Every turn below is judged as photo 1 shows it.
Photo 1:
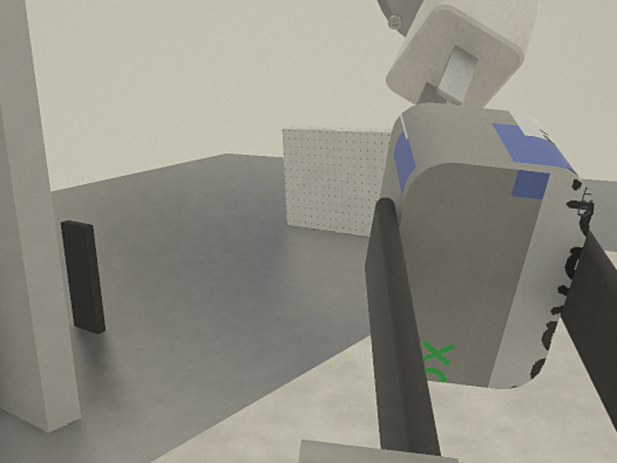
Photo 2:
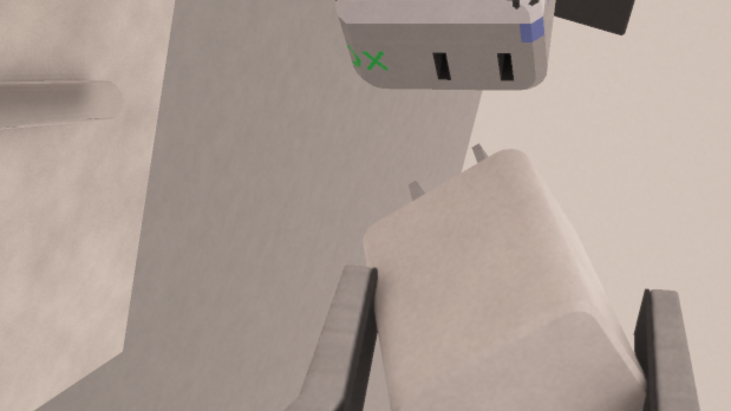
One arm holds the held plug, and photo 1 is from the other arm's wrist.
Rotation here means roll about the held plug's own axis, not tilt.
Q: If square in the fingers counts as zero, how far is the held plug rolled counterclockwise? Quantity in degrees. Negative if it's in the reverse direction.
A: -31
